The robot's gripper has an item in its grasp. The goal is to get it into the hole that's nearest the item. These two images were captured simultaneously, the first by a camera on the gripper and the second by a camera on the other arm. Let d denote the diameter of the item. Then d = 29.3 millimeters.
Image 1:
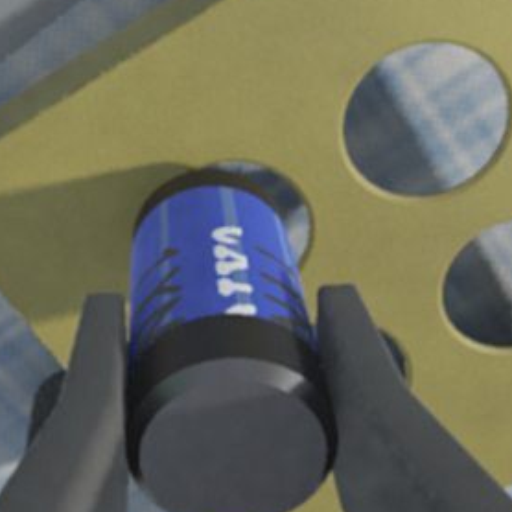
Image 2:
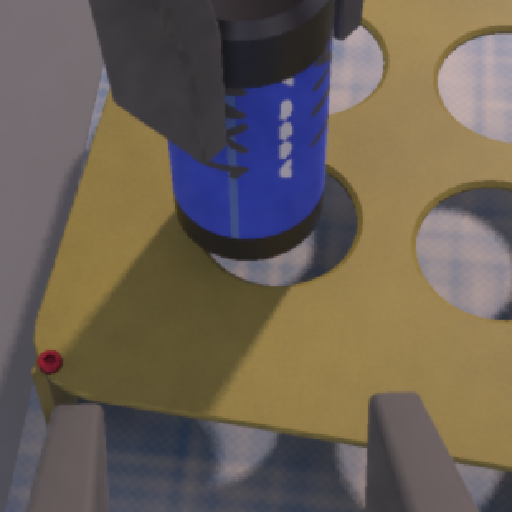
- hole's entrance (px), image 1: (230, 235)
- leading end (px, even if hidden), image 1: (208, 233)
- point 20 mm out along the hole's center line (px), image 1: (239, 288)
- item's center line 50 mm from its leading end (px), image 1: (225, 391)
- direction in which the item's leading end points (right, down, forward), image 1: [-0.02, -0.42, 0.91]
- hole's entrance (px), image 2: (278, 217)
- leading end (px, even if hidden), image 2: (248, 205)
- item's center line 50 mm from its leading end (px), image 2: (244, 27)
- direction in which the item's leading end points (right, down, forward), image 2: [0.06, 0.55, 0.83]
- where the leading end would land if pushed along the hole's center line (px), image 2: (248, 221)
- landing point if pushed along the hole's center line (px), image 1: (206, 220)

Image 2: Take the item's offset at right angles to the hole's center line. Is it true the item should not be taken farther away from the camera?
No

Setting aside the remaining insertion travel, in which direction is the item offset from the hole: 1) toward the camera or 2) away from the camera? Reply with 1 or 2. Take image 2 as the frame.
1

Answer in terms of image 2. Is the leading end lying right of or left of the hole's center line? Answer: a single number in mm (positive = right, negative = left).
-6

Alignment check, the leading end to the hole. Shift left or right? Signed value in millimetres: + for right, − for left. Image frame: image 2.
6

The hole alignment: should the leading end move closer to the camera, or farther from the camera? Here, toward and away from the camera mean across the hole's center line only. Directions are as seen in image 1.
farther

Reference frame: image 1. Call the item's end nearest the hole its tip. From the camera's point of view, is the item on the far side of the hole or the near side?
The near side
